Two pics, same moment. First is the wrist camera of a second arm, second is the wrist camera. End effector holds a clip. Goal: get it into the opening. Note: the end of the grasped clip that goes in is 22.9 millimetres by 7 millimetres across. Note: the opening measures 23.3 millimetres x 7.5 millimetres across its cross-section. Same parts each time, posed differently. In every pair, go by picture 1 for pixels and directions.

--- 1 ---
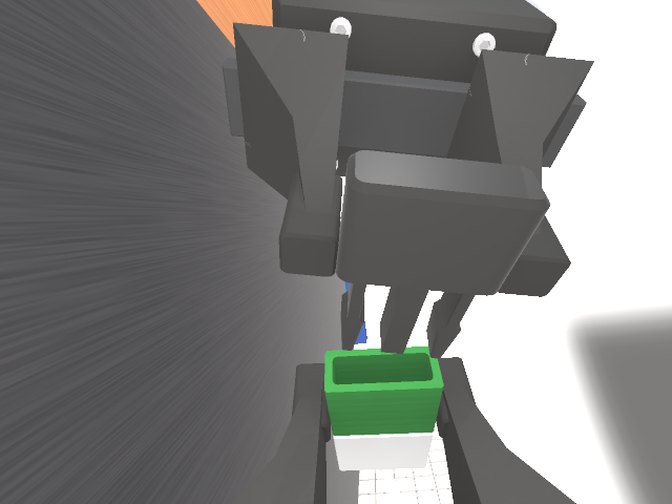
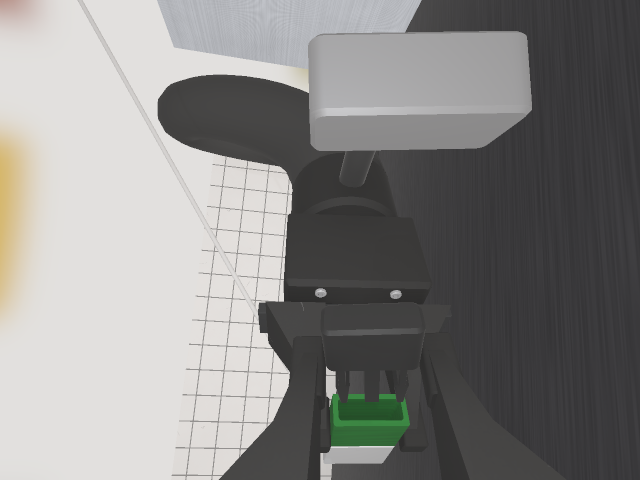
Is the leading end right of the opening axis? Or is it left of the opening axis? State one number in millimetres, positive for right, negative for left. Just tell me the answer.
+2
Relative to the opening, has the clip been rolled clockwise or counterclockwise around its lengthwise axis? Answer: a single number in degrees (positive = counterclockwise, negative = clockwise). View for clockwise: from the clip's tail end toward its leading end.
-3
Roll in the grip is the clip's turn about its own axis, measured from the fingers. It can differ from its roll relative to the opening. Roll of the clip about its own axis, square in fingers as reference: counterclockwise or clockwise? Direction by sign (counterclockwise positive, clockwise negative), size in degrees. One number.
0
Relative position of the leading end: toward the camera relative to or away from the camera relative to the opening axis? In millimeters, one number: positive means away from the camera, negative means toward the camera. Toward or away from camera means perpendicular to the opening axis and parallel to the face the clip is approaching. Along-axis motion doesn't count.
-1

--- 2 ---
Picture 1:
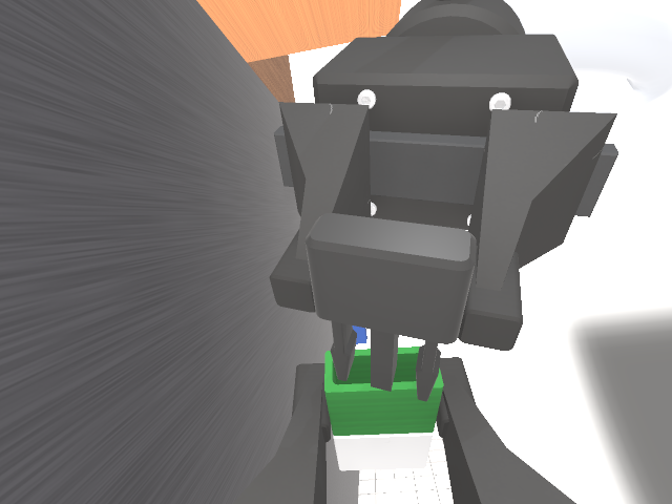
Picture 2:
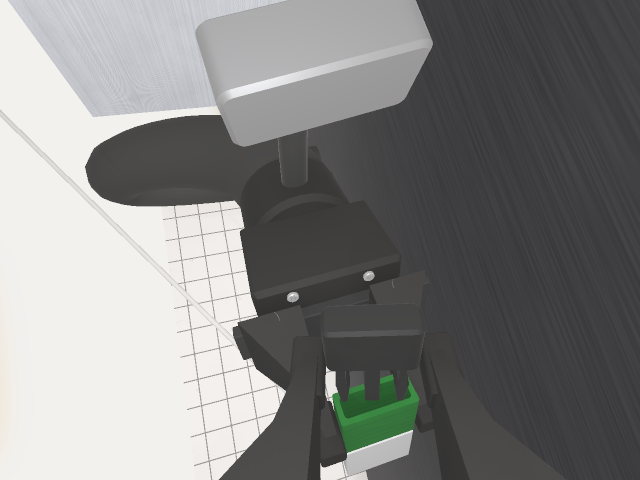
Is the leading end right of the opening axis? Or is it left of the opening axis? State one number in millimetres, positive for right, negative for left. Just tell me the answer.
+1
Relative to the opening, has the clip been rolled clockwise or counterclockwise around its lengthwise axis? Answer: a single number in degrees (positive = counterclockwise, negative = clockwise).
-18
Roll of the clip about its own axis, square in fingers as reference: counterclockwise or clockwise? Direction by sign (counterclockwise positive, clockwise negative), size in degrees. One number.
0
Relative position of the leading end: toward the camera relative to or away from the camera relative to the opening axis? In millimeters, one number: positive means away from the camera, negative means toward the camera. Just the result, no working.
-2
